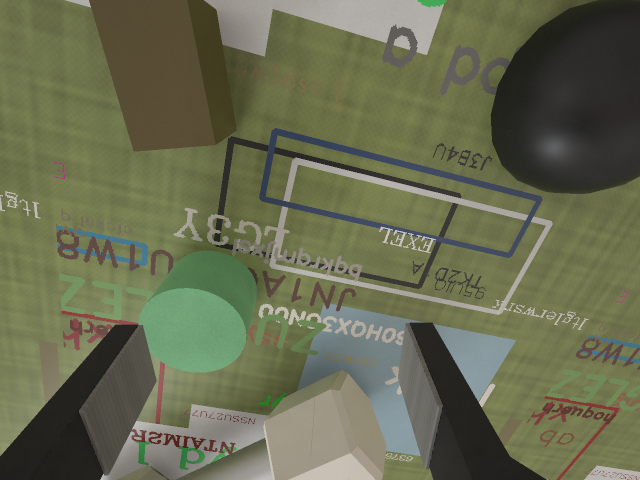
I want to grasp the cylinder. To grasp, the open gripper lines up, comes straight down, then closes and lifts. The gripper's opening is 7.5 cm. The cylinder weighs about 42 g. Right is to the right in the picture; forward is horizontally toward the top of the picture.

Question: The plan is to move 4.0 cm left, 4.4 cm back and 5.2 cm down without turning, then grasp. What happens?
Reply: It slips out as the fingers close.

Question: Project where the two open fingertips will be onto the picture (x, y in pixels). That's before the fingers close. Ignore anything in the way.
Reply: (129, 348) and (285, 347)

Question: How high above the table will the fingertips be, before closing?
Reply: 1.3 cm

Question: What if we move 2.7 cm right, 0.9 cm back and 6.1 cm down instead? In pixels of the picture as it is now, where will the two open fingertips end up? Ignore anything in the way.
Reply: (266, 274) and (425, 273)

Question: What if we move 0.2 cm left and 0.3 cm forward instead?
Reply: (140, 344) and (395, 342)

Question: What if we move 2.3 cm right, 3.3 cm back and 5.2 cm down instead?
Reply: (260, 327) and (416, 326)

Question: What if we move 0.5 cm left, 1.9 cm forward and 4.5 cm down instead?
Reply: (174, 234) and (365, 234)

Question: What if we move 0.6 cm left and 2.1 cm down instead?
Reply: (157, 311) and (369, 310)

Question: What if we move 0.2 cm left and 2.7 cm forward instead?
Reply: (120, 275) and (402, 274)

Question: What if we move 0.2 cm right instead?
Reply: (157, 353) and (407, 351)
